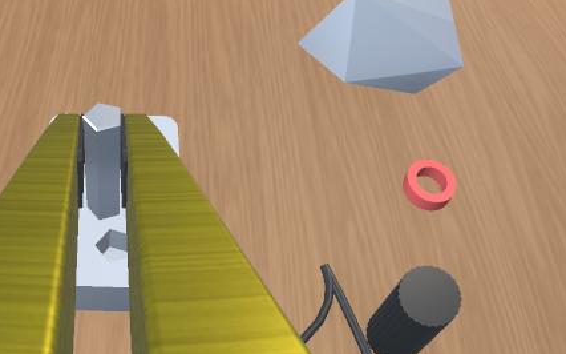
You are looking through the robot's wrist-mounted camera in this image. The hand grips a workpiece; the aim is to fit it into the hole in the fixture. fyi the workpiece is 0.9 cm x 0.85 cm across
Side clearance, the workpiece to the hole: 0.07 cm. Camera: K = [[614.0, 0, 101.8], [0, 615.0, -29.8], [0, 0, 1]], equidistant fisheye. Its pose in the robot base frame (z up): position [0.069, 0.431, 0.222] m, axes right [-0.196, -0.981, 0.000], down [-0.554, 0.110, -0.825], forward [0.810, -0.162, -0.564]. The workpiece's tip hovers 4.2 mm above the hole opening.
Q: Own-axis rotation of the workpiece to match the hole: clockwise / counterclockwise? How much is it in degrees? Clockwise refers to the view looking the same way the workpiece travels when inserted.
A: 2° clockwise

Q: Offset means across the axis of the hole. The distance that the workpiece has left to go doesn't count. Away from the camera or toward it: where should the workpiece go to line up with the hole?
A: Toward it

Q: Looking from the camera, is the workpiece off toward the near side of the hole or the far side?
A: Far side
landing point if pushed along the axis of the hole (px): x=104, y=215

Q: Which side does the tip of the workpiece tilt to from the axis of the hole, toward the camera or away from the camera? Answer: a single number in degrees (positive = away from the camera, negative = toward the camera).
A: -1

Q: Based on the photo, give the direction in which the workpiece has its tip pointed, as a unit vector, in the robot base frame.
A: [-0.01, -0.01, -1.00]
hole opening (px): x=115, y=245

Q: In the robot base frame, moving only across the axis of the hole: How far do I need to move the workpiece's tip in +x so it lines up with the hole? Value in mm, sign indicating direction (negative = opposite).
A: -10.1
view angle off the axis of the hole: 30°

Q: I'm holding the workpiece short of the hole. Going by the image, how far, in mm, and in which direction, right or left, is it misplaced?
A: 3.2 mm, left

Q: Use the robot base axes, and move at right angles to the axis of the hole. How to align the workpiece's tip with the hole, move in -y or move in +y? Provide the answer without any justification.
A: -y
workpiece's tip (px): x=104, y=207
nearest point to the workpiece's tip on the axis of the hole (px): x=116, y=237

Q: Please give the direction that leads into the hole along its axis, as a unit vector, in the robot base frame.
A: [0.00, 0.00, -1.00]

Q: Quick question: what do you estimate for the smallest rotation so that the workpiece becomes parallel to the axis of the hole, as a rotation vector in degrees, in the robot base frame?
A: [1, -1, 0]
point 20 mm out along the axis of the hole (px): x=117, y=204
